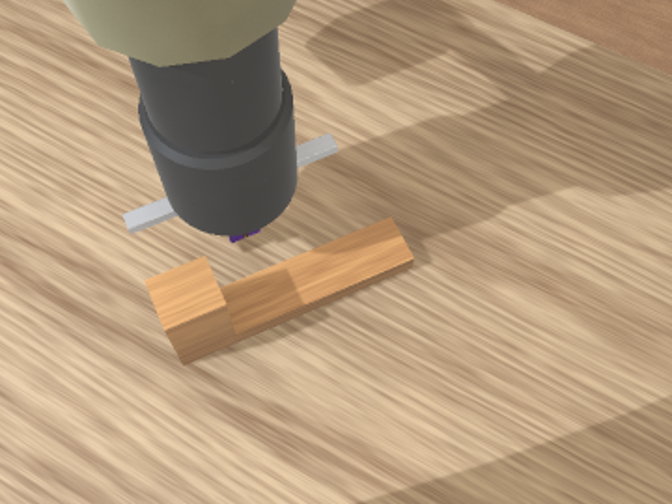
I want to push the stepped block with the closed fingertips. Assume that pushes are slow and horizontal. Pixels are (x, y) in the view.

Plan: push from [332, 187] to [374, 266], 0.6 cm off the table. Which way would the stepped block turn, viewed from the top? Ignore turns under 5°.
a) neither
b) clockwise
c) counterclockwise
b
